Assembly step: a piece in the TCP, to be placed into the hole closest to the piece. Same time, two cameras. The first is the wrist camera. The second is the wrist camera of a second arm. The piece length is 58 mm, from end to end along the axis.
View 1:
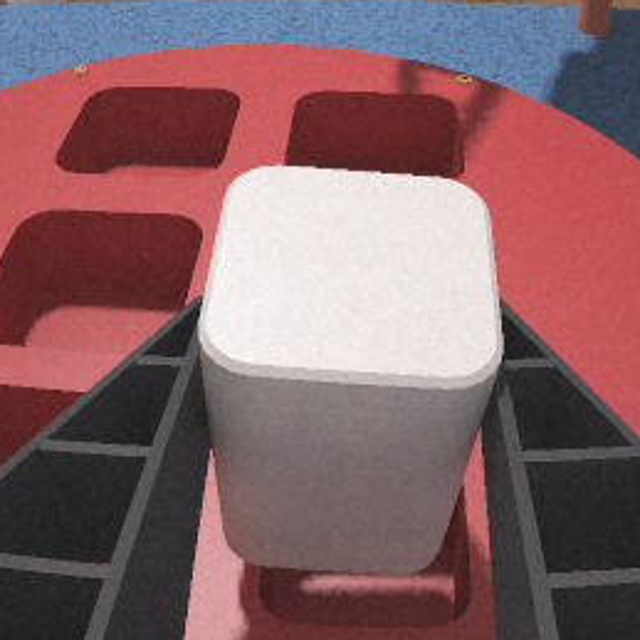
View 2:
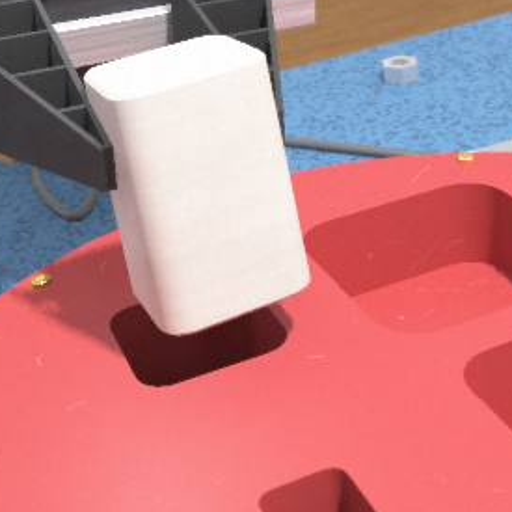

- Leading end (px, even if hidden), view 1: [335, 478]
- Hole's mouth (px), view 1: [366, 537]
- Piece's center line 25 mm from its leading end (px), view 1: [342, 402]
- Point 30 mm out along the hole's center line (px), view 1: [369, 440]
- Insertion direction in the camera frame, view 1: [-0.04, 0.82, 0.56]
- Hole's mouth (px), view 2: [196, 328]
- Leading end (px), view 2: [220, 287]
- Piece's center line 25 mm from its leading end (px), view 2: [199, 192]
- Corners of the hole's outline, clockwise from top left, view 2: [102, 314], [240, 272], [297, 343], [144, 394]
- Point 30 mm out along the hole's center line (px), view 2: [182, 220]
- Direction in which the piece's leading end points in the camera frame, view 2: [0.19, 0.97, 0.17]
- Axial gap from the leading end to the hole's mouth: 12.2 mm
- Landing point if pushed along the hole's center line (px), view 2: [225, 330]
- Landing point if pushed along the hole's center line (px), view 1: [335, 515]

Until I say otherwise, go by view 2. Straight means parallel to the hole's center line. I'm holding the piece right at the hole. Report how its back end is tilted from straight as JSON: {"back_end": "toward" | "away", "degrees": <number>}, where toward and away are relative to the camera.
{"back_end": "away", "degrees": 5.6}

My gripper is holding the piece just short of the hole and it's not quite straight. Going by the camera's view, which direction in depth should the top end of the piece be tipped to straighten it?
Toward the camera

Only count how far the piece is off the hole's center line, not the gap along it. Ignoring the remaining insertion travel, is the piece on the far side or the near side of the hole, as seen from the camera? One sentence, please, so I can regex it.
It is on the near side.

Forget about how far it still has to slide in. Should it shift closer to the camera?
No

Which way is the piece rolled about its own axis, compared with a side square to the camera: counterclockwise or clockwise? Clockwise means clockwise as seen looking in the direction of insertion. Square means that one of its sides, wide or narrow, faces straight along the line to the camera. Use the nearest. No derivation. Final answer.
Counterclockwise

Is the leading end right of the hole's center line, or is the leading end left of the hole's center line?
Right

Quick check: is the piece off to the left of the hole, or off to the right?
It's off to the right.

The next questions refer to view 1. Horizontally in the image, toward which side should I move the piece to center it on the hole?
The right.

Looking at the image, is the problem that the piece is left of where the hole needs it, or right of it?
It's left of it.

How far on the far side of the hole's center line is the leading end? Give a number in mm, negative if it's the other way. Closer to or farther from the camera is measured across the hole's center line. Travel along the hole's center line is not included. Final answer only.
5.0

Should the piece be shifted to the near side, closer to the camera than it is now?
Yes
